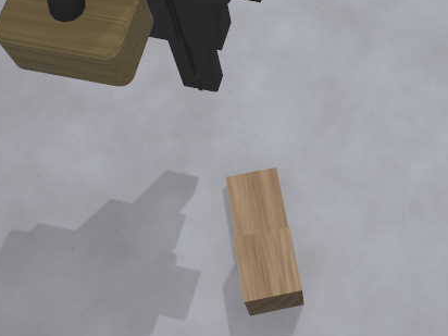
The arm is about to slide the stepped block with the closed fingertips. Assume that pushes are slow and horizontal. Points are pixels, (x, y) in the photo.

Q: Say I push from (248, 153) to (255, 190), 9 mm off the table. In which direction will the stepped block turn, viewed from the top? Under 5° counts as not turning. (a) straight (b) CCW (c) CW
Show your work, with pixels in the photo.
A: In the photo, it goes mostly down.
The center of mass is at (266, 253).
The push's line passes through the center of mass.
Pushing down, through the center of mass, slides it with almost no turn.
Answer: a
